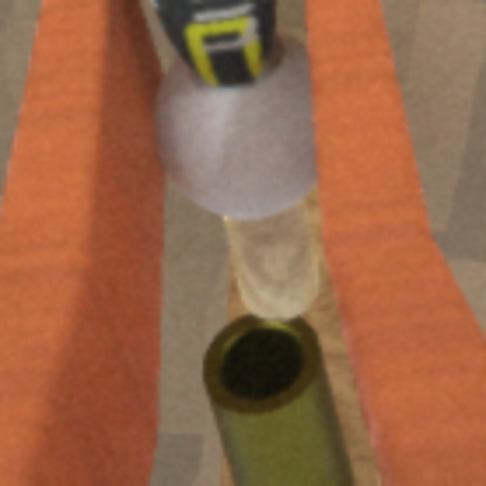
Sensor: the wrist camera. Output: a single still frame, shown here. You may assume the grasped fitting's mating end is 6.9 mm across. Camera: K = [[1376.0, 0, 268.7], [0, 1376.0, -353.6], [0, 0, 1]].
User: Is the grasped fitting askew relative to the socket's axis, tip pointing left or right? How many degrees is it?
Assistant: Left, 2°
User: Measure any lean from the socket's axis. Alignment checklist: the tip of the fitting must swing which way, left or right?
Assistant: right
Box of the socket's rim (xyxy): [220, 324, 302, 397]
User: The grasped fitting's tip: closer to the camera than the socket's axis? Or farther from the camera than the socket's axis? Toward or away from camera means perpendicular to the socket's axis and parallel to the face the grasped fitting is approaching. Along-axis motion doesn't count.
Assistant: Closer
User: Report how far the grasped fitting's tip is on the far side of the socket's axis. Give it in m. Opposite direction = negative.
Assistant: -0.0034
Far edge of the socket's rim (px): x=253, y=327
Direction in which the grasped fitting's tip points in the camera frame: [0.15, 0.90, 0.41]
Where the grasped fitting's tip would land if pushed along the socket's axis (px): x=304, y=378
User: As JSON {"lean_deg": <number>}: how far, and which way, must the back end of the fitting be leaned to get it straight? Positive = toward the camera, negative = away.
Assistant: {"lean_deg": -3}
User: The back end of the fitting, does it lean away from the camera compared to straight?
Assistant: No
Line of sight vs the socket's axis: 42°
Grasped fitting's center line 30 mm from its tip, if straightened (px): x=205, y=1
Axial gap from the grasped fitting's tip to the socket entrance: 0.0109 m
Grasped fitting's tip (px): x=280, y=287
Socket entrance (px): x=261, y=360
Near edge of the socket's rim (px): x=270, y=394
